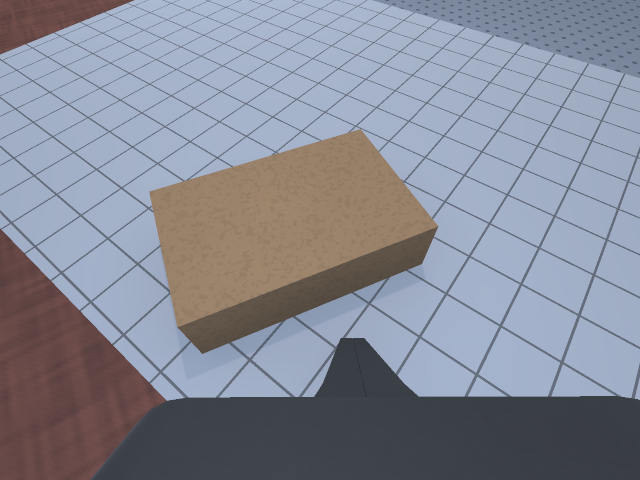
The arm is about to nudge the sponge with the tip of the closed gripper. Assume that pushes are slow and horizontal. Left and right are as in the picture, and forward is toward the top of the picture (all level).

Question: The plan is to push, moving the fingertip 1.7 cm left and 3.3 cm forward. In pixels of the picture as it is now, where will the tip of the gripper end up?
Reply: (306, 267)

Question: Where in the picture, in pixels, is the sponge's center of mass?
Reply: (290, 229)

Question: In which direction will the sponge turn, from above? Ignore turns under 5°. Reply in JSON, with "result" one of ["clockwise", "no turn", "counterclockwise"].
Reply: {"result": "no turn"}
